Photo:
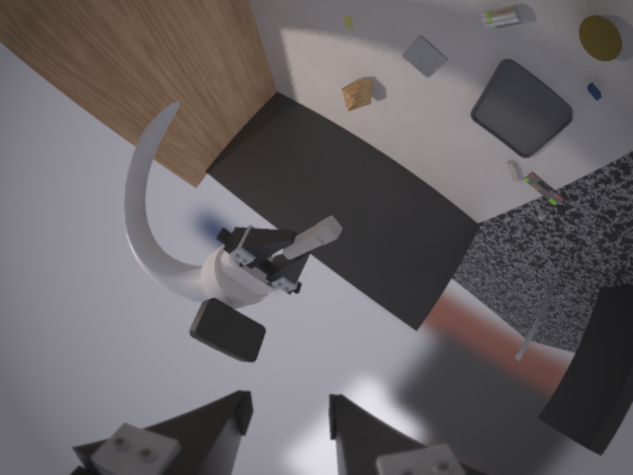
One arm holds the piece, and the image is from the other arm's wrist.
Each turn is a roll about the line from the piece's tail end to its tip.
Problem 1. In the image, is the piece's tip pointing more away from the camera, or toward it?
Toward

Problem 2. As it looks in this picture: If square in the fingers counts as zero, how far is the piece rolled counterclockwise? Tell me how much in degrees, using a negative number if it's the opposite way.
-13.1

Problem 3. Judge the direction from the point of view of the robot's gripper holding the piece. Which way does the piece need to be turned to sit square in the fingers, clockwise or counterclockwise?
Clockwise
